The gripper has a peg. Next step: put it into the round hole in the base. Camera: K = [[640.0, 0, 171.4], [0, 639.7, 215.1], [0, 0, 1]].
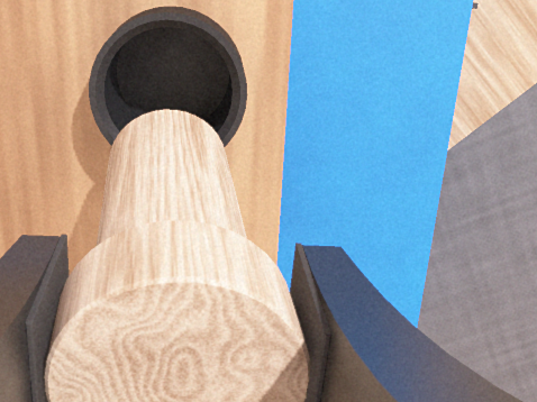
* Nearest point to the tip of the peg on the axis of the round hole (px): (166, 99)
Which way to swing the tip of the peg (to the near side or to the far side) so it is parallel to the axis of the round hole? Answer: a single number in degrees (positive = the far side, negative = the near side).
4
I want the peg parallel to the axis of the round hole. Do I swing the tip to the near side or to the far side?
Far side
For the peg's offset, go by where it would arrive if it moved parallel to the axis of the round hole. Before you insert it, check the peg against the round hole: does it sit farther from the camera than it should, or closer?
Farther
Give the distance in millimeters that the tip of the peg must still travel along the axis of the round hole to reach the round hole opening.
Can't tell exactly from nearly end-on: roughly 0 to 8 mm. A side view would help.
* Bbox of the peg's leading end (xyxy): [108, 109, 226, 216]
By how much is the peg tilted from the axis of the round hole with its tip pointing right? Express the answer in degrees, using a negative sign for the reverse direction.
-5
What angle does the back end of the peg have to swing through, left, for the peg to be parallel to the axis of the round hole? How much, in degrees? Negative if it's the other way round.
5
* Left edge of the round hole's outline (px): (103, 81)
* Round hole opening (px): (167, 95)
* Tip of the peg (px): (167, 165)
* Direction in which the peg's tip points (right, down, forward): [-0.03, -0.48, 0.87]
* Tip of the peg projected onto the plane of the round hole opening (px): (168, 159)
